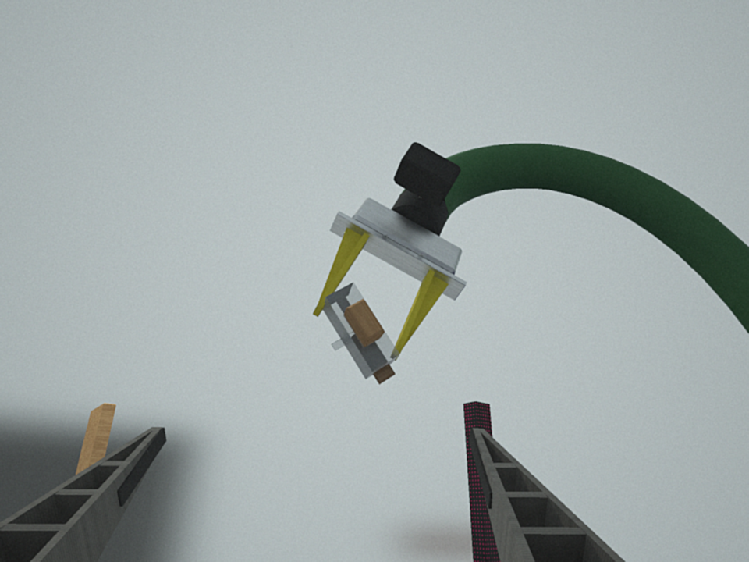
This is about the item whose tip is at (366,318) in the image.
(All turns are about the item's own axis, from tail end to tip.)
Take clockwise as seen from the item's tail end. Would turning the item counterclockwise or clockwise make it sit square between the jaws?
Clockwise

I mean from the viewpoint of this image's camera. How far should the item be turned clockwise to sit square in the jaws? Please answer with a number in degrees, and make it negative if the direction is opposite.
-30

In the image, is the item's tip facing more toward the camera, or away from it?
Toward

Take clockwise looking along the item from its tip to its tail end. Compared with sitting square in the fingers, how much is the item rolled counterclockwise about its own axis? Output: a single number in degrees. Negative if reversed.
-30
